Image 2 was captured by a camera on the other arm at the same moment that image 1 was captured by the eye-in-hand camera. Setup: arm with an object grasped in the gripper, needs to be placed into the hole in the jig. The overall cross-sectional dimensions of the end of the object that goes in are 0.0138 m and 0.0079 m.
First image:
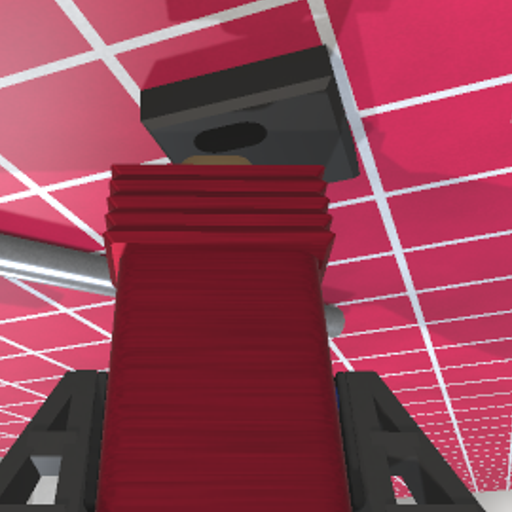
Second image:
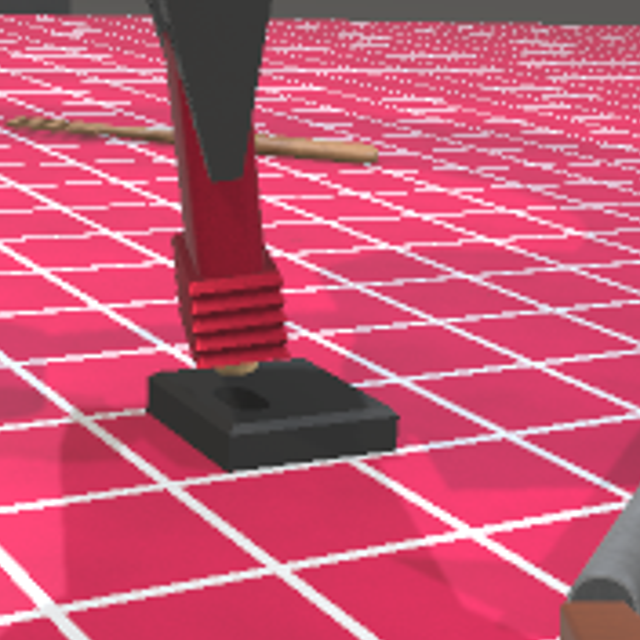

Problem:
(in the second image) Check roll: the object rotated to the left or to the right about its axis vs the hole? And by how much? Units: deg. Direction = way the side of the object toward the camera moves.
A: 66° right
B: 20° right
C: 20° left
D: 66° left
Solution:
C
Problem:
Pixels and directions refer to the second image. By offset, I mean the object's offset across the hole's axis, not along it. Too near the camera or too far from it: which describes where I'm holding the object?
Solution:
Too near the camera.
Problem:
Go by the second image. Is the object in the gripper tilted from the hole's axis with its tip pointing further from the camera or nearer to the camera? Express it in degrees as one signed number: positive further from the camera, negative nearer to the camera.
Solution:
3
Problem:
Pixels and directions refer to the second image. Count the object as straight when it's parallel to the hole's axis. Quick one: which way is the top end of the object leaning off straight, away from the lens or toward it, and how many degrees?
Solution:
Toward the lens, 3°
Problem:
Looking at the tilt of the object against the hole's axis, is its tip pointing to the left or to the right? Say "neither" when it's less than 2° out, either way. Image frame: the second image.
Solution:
Right
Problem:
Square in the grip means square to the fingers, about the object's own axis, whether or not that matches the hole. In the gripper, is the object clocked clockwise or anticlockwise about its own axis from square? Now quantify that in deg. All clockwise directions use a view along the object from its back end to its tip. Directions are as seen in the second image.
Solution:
0°
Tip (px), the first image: (216, 168)
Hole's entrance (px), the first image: (230, 138)
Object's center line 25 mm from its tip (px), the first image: (218, 290)
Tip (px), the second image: (234, 362)
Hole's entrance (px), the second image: (240, 398)
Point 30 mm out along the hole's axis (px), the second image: (250, 242)
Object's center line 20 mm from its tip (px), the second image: (224, 258)
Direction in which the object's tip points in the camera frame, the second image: [0.08, 0.91, 0.41]
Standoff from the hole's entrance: 8 mm
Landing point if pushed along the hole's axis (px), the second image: (232, 403)
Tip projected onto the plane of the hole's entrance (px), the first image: (214, 132)
